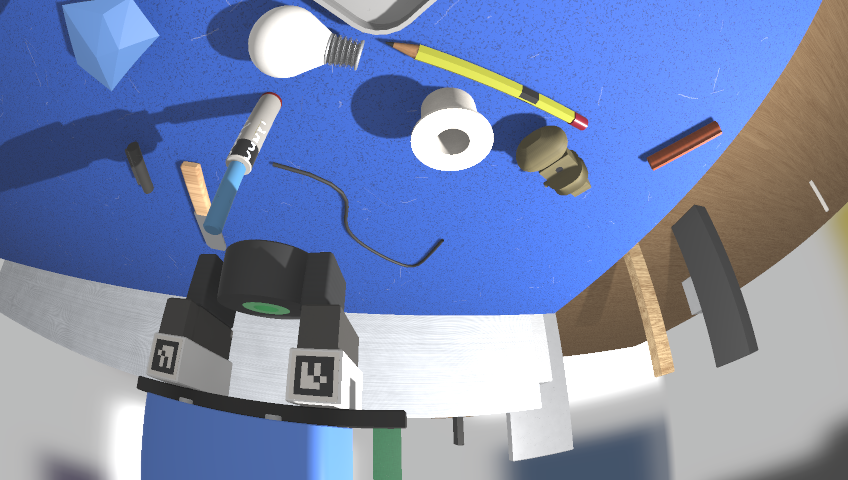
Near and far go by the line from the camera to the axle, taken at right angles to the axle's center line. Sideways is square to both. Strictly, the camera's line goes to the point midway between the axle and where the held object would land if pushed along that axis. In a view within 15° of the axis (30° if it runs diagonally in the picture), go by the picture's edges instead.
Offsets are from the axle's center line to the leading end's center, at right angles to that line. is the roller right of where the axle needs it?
yes
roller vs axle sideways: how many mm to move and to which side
30.3 mm, left
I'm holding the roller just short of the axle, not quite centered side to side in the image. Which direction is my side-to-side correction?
Leftward.
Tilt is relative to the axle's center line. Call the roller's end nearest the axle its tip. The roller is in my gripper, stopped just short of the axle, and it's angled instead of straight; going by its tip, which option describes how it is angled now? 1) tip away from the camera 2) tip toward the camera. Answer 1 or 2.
2
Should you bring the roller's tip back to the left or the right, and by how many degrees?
The right, 5°
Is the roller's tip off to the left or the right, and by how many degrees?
The left, 5°
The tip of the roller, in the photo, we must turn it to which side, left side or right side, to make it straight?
right
